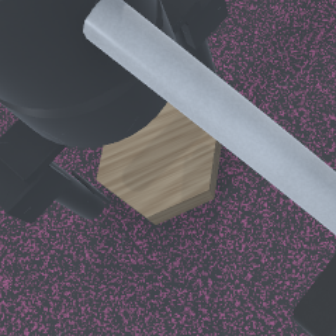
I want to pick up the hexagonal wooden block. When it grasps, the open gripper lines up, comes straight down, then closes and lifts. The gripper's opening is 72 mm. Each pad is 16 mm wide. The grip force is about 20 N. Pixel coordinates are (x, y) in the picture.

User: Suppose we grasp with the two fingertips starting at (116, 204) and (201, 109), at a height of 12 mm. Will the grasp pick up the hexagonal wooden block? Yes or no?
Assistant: Yes
